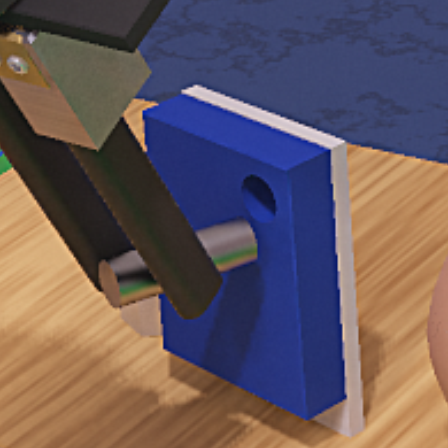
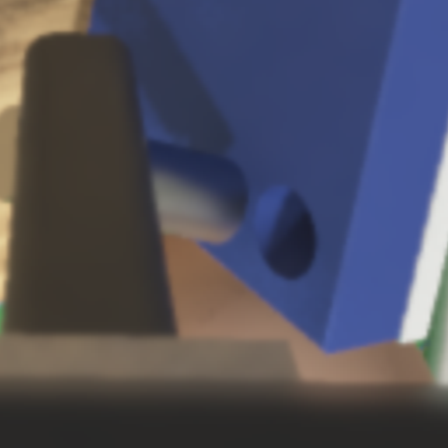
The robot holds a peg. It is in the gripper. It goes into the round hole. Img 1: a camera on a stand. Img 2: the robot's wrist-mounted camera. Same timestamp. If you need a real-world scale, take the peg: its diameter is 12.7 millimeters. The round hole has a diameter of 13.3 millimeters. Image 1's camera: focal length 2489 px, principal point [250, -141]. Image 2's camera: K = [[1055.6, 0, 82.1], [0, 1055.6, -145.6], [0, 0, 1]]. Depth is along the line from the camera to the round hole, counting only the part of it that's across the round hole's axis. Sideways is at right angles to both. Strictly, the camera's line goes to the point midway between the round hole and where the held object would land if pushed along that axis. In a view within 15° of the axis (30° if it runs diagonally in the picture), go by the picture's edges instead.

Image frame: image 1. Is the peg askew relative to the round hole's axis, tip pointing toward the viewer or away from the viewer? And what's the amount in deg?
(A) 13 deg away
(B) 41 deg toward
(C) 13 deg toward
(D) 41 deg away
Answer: C

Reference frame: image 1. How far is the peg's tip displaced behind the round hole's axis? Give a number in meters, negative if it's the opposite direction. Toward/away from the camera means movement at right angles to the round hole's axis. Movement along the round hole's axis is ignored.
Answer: 0.0060

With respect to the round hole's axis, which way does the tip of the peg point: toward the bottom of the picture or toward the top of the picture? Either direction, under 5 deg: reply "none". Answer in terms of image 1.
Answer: down

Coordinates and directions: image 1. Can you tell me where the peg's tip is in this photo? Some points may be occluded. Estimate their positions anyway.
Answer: [245, 239]

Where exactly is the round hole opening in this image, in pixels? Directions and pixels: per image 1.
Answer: [258, 199]

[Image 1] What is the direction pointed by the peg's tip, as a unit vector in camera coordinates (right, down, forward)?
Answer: [0.87, -0.23, 0.43]

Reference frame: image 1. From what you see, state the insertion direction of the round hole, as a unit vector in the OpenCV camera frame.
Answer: [0.73, -0.26, 0.63]

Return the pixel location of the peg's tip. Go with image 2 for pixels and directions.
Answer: [218, 199]

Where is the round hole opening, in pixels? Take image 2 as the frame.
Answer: [284, 232]

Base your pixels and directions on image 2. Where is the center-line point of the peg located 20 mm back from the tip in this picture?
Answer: [118, 177]

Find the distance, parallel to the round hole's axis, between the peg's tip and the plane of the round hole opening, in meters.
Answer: 0.0050 m

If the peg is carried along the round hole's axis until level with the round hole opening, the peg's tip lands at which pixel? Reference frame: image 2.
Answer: [243, 196]

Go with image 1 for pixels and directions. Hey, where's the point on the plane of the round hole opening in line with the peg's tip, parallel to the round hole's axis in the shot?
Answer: [259, 232]

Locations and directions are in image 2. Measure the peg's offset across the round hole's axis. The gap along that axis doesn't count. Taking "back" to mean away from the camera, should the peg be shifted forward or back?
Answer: forward

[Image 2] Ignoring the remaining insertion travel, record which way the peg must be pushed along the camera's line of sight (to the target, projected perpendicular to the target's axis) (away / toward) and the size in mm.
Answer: Toward, 8.1 mm

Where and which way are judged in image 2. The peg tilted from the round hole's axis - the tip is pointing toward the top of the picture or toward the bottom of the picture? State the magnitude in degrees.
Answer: down, 13 deg

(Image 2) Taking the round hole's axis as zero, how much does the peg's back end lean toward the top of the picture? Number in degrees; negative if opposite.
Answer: 13
